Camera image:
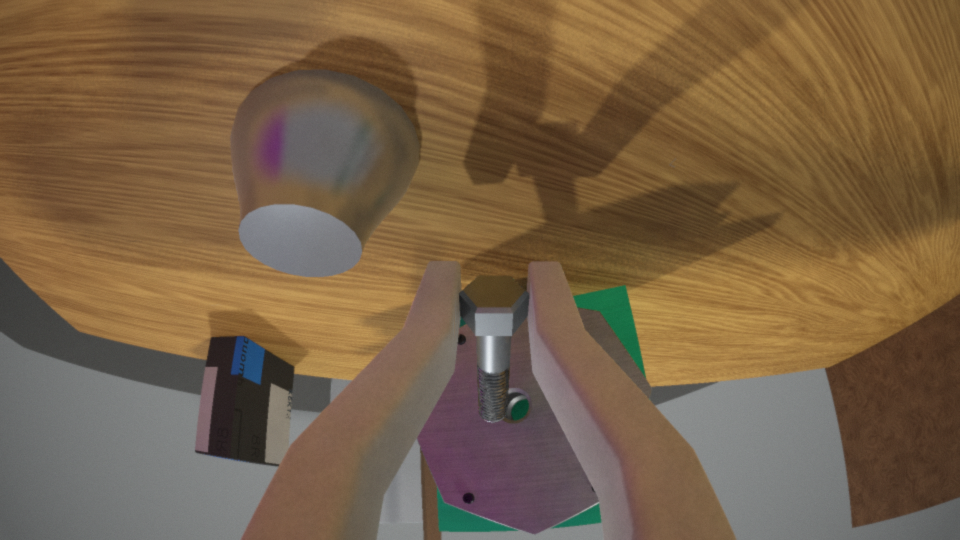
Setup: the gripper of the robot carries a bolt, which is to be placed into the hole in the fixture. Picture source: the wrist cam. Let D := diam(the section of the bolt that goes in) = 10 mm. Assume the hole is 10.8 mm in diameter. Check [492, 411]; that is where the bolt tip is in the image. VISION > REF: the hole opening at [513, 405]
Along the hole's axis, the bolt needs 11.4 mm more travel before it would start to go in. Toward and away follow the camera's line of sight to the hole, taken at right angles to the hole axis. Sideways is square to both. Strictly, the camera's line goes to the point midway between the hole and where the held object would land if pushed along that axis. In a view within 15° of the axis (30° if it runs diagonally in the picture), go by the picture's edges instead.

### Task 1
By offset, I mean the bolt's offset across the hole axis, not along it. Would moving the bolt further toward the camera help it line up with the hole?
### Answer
Yes
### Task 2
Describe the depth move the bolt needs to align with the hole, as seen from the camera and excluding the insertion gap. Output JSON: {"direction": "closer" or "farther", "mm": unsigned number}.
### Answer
{"direction": "closer", "mm": 2.2}
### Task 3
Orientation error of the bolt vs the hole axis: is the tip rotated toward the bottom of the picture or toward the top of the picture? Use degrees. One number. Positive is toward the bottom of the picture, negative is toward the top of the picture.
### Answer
+32
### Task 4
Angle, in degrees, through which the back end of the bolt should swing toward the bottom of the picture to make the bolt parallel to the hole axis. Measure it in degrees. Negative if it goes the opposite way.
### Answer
+32
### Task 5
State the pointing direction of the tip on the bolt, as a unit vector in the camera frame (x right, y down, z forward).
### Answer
[0.02, 0.83, 0.55]
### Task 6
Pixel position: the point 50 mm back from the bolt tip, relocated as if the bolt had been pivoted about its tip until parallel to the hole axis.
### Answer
[430, 380]
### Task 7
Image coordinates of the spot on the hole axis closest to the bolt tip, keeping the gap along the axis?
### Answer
[506, 400]
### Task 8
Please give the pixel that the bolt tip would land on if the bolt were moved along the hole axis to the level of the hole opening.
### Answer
[501, 415]
